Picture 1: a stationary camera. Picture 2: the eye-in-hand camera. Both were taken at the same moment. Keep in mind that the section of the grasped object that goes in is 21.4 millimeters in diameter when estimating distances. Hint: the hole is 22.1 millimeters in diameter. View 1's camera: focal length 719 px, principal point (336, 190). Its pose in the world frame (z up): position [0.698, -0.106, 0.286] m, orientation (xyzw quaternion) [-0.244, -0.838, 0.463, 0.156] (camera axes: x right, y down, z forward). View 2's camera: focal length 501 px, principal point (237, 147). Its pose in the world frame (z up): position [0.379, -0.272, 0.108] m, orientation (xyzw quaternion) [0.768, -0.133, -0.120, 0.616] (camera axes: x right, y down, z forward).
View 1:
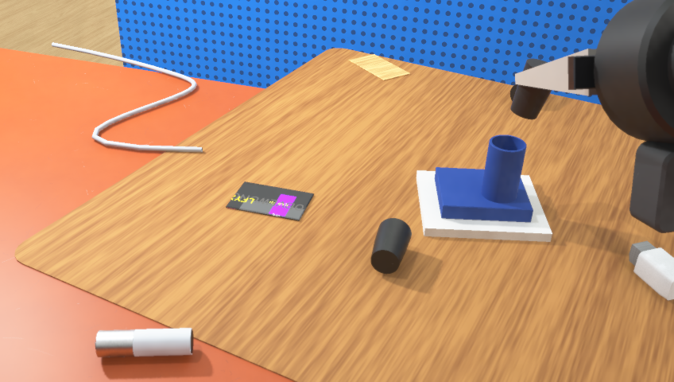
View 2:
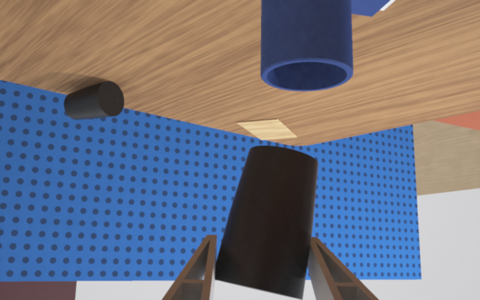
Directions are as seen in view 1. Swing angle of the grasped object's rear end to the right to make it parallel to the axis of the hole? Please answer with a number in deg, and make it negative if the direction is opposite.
-12
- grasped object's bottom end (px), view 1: (523, 112)
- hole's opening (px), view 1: (508, 142)
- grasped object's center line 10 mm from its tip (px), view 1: (529, 99)
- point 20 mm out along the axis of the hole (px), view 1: (512, 116)
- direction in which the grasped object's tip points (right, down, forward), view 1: [-0.24, 0.82, 0.52]
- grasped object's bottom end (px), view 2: (283, 157)
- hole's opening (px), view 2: (306, 77)
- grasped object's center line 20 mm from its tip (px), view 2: (268, 232)
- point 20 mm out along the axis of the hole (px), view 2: (307, 147)
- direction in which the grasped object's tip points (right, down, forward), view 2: [0.22, -0.94, 0.27]
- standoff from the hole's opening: 23.2 mm
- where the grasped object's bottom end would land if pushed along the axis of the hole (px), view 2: (283, 74)
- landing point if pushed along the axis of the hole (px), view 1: (517, 143)
